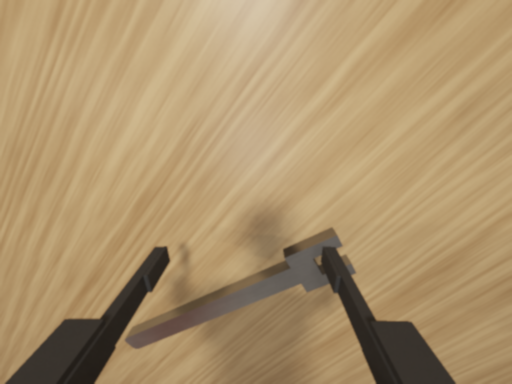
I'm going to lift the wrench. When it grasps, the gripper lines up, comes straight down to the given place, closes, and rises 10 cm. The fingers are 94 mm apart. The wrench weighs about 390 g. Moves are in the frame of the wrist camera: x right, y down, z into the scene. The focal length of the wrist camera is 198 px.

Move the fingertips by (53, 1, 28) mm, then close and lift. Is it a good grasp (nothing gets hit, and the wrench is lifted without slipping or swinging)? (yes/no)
no

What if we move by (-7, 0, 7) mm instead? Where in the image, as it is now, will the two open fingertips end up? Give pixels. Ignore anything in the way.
(163, 250) and (307, 250)

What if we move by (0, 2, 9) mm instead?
(175, 252) and (316, 252)
